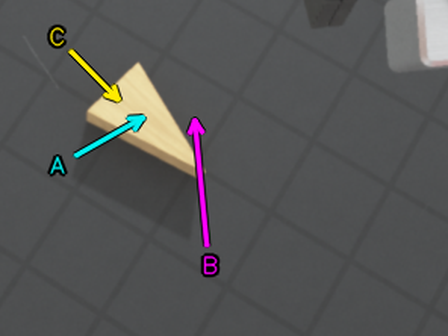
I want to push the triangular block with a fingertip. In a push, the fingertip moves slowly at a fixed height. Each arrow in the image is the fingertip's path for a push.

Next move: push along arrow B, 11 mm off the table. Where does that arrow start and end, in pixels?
From (206, 245) to (194, 120)

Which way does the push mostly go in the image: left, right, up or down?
up

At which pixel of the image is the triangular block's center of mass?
(141, 119)

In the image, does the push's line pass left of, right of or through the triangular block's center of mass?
Right of it

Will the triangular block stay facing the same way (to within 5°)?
No
